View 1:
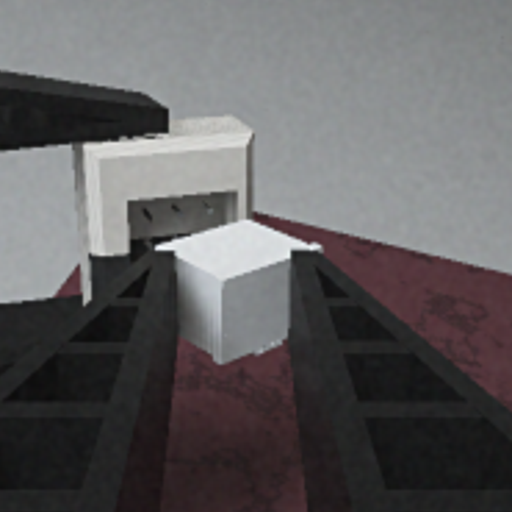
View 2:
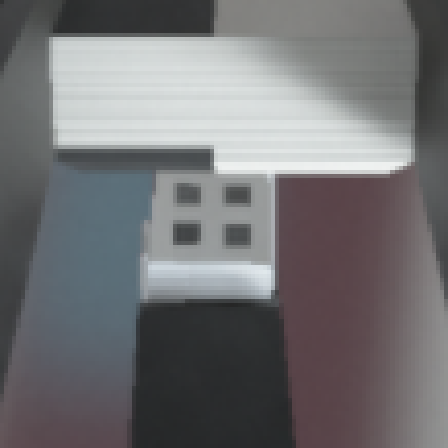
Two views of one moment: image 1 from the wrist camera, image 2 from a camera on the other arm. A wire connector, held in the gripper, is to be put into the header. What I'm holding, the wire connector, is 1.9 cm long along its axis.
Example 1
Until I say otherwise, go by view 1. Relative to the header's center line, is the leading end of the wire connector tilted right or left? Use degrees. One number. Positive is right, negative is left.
-22.9
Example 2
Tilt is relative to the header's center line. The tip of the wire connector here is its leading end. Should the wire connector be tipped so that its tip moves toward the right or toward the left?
Its tip should move toward the right.
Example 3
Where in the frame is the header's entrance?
(184, 233)
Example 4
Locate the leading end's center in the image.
(201, 269)
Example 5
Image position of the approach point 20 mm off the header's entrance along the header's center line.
(215, 270)
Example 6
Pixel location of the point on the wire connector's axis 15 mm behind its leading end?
(258, 297)
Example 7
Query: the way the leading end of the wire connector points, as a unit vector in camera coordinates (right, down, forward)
[-0.65, -0.33, 0.69]
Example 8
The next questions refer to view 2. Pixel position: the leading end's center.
(213, 194)
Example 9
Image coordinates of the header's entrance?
(240, 113)
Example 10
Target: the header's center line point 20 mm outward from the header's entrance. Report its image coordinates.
(240, 265)
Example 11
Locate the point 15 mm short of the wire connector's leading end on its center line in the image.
(210, 271)
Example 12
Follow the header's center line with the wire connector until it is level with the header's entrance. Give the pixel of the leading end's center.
(212, 112)
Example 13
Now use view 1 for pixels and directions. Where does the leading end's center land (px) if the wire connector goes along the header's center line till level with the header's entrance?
(186, 249)
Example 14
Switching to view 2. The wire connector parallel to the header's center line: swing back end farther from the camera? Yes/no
no
